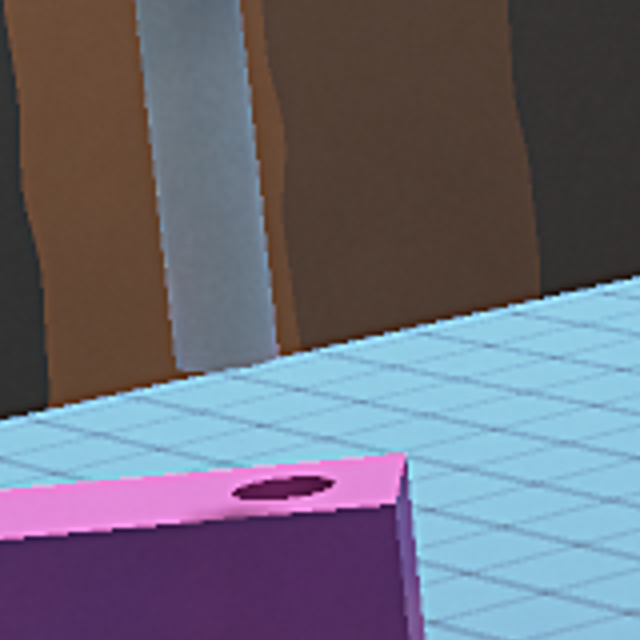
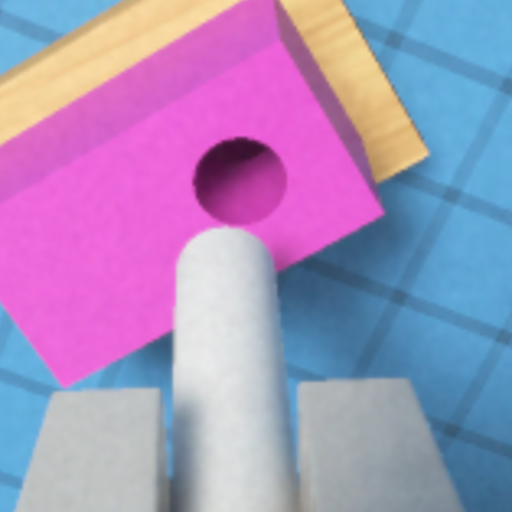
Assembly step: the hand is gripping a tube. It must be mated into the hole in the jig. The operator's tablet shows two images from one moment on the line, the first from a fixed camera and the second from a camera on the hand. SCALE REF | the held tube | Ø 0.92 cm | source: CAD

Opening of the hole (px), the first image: (283, 488)
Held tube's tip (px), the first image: (227, 361)
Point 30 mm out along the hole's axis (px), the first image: (248, 161)
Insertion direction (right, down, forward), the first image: [0.10, 0.98, 0.19]
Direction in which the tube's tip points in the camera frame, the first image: [0.10, 0.98, 0.19]
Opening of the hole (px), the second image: (240, 182)
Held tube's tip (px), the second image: (225, 272)
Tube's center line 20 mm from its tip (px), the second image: (229, 374)
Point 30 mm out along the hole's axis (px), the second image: (249, 314)
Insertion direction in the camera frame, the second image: [0.02, -0.44, 0.90]
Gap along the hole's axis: 13 mm
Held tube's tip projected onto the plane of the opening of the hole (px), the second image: (223, 220)
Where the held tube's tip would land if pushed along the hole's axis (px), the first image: (242, 498)
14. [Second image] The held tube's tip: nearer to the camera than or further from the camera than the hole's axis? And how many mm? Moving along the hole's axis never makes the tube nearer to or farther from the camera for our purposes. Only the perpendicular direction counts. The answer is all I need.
4 mm further
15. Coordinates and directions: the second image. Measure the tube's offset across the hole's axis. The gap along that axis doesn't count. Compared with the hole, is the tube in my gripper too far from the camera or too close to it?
It's too far from the camera.
